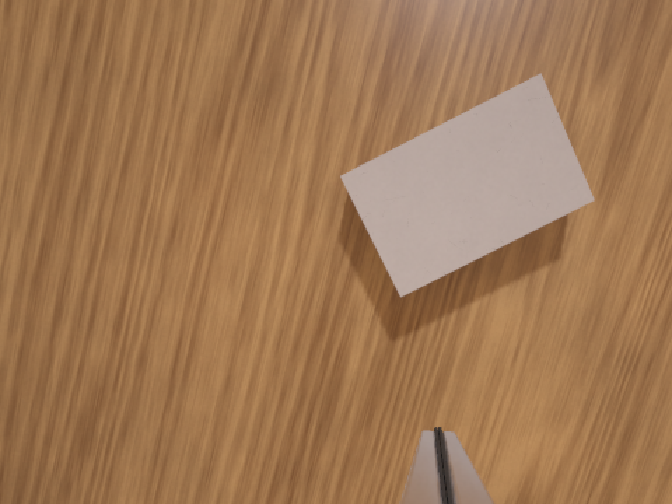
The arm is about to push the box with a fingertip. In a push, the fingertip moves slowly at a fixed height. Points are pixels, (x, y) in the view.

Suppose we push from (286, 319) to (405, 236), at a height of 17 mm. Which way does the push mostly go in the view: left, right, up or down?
right

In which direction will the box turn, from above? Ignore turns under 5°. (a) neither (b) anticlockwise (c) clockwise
a
